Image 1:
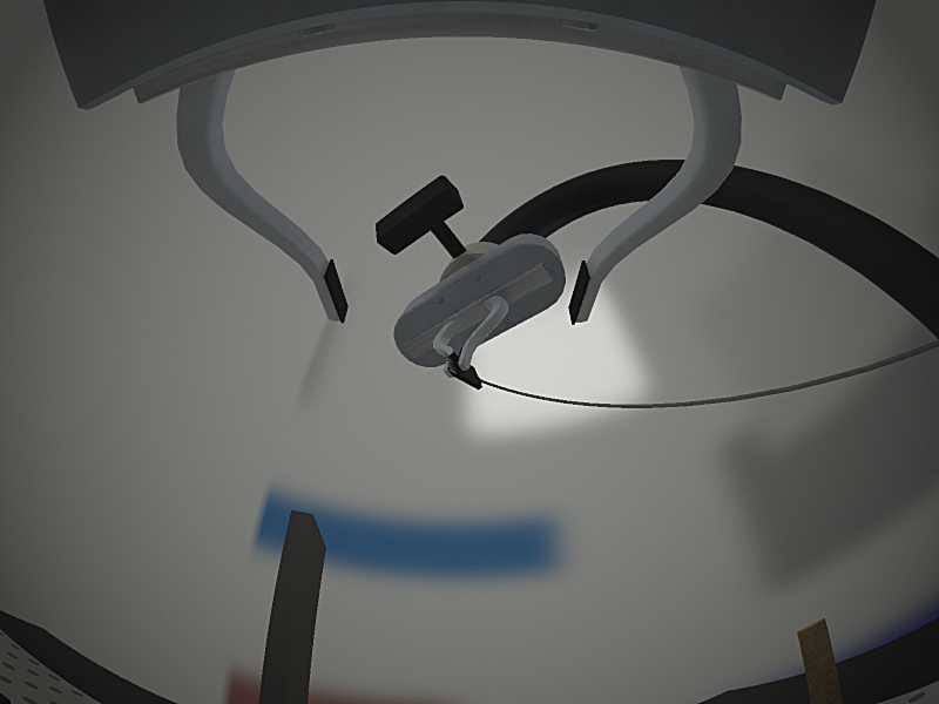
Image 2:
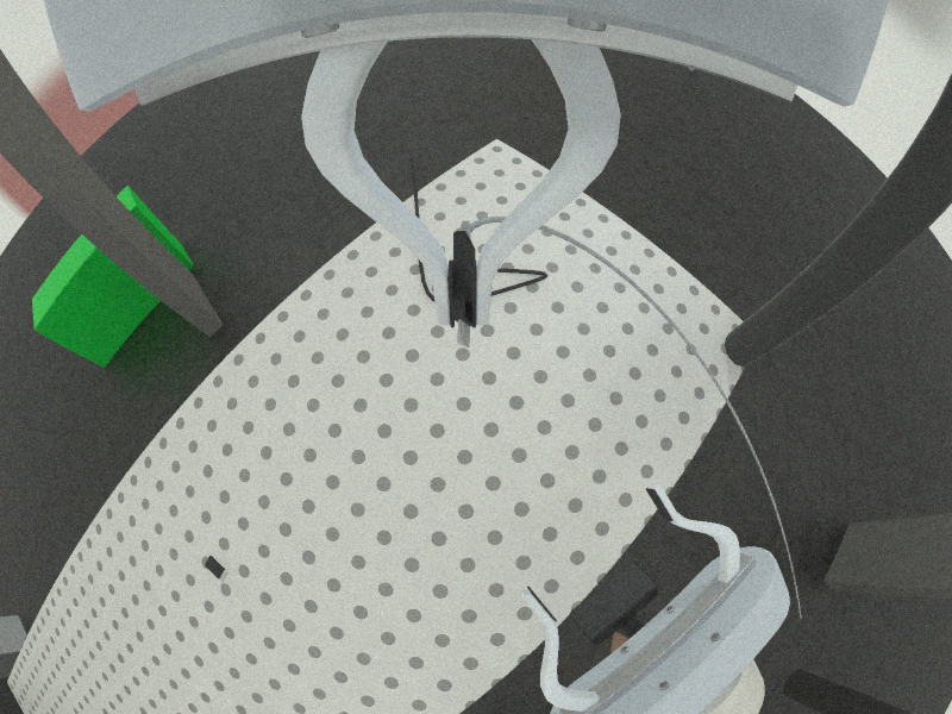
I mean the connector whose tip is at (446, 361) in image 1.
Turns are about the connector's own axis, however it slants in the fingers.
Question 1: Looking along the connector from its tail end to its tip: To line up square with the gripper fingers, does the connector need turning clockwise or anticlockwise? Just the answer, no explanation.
anticlockwise
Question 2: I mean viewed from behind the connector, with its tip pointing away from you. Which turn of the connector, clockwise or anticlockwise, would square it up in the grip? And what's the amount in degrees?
anticlockwise, 10°
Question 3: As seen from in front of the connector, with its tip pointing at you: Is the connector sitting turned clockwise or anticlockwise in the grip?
anticlockwise
